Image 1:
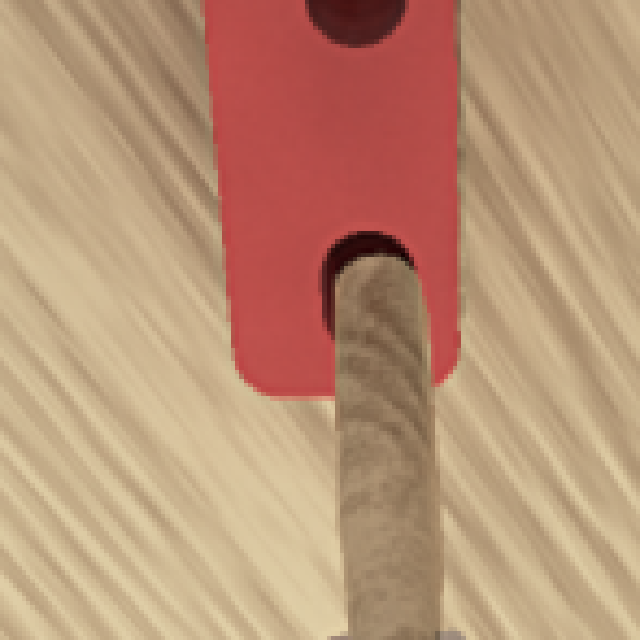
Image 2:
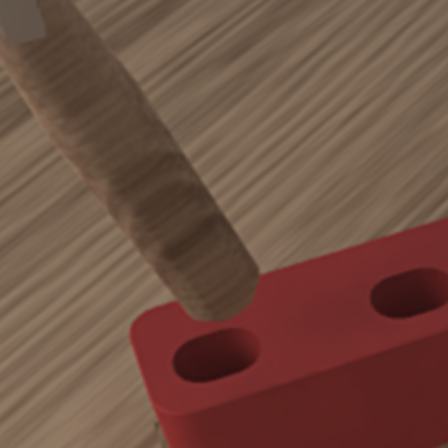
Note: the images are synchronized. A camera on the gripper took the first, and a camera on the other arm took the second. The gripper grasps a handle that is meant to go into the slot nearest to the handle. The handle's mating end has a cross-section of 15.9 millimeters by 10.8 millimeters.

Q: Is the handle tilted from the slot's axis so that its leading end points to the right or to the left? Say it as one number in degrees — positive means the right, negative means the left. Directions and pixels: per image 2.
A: +16
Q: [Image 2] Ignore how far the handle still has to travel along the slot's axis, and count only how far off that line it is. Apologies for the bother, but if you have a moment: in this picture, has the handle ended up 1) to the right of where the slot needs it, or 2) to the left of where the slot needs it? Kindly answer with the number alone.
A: 1
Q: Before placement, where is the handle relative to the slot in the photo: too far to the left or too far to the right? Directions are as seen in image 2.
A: It's too far to the right.
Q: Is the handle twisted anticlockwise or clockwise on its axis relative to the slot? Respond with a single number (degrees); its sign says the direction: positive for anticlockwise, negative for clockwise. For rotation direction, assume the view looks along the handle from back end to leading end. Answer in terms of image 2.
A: +10
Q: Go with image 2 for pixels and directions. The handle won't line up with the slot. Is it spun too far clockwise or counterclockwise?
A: It's spun 10° too far counterclockwise.
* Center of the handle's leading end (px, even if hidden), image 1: (381, 288)
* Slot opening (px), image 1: (368, 294)
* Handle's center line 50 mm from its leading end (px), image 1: (392, 563)
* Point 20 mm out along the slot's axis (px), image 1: (370, 349)
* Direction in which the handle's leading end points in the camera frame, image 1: [-0.03, -0.71, 0.71]
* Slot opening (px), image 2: (216, 354)
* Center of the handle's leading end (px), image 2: (232, 302)
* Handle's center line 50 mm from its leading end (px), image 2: (77, 87)
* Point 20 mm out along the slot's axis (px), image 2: (192, 278)
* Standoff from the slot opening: 13 mm
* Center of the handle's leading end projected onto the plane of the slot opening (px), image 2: (246, 352)
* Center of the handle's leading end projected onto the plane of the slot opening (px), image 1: (380, 254)
